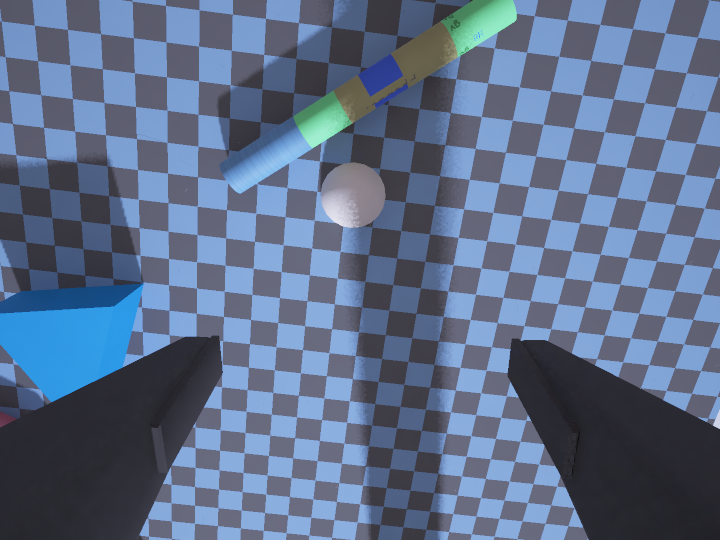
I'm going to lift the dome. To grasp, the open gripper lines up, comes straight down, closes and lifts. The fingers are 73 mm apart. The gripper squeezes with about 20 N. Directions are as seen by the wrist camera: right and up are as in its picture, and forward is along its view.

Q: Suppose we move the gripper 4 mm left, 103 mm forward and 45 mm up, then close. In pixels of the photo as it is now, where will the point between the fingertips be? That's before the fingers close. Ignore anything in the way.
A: (355, 219)

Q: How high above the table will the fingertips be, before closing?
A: 10 mm

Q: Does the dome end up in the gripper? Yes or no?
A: No
